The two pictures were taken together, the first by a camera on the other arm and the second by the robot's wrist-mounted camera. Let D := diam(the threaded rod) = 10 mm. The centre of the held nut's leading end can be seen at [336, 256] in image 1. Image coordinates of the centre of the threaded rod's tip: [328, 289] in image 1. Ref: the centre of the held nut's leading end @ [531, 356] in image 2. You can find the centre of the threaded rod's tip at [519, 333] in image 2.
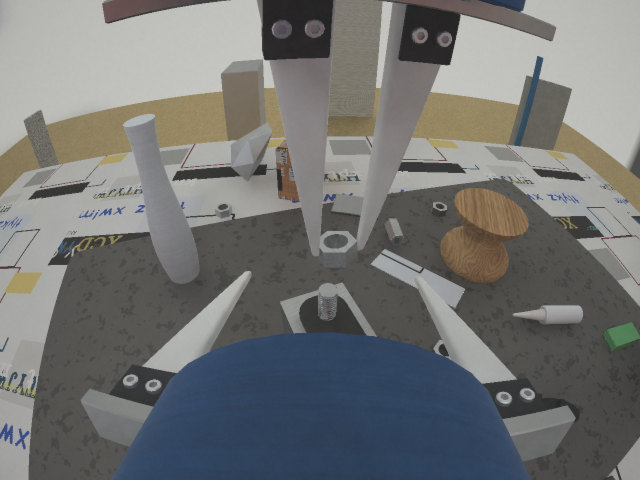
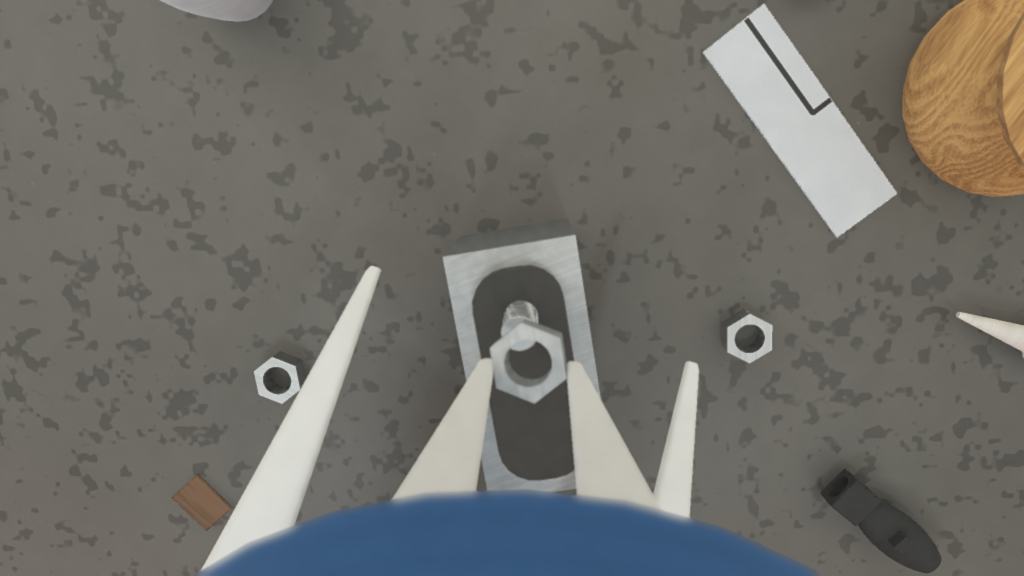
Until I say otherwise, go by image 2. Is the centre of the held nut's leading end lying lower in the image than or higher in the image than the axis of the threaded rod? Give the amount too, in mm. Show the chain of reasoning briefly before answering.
Leading end at [531, 356], threaded rod at [519, 333]
Gap along the axis ≈ 21.9 mm
Pushed straight on, it lands at [531, 333]
Its miss has a component of 0.9 px toward the top of the picture
Scale that way ≈ 3.62 px/mm
Offset = 0.9 / 3.62 = 0.2 mm
Answer: 0.2 mm higher
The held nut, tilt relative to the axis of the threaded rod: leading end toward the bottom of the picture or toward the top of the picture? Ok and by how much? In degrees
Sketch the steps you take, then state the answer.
Leading end at [531, 356]
10 mm back along its center line: [527, 364]
If it were straight, that would be at [531, 369]
The difference has a component of 5.1 px toward the top of the picture
At about 4.31 px/mm, that's 5.1 / 4.31 = 1.2 mm
Its rear end leans asin(1.2 / 10) = 7° that way, so its leading end points toward the bottom of the picture
Answer: 7° down
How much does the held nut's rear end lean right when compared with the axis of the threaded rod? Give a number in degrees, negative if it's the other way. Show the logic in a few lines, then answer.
Leading end at [531, 356]
10 mm back along its center line: [527, 364]
If it were straight, that would be at [531, 369]
The difference has a component of 3.7 px left
At about 4.49 px/mm, that's 3.7 / 4.49 = 0.8 mm
Its rear end leans asin(0.8 / 10) = 5° that way, so its leading end points right
Answer: -5
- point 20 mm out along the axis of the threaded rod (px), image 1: [329, 261]
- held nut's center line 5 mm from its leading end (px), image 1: [336, 247]
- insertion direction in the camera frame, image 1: [-0.03, 0.76, 0.65]
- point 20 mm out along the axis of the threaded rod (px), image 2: [517, 355]
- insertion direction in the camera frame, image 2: [0.03, -0.19, 0.98]
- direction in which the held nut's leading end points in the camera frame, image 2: [0.12, -0.07, 0.99]
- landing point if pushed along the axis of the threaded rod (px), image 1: [334, 288]
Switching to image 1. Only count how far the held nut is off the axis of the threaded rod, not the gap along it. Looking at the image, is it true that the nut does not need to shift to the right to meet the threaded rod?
Yes
